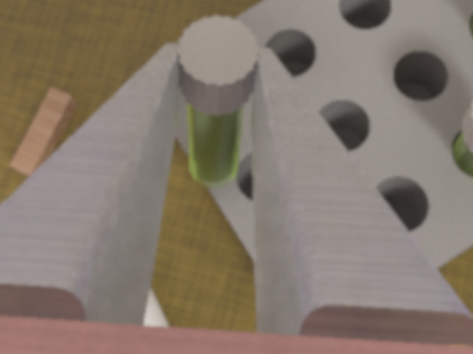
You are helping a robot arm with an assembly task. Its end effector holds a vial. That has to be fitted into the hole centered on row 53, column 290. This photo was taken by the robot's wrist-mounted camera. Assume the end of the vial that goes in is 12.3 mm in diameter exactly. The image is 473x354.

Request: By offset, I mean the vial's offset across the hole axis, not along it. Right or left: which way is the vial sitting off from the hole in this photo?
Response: left

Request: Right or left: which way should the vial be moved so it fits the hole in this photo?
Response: right

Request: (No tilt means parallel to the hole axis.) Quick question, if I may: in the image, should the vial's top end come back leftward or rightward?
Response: It should come back 9° leftward.

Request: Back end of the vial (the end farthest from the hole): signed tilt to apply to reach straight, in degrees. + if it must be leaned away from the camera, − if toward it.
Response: -8°

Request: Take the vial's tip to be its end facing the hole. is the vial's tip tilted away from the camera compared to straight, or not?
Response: no

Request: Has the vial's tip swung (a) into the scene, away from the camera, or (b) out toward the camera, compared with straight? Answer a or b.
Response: b

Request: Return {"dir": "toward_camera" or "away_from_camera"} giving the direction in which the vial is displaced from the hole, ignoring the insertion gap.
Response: {"dir": "toward_camera"}

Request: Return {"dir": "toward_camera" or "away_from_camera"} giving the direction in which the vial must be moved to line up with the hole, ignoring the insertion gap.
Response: {"dir": "away_from_camera"}

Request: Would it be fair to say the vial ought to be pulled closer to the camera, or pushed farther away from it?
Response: pushed
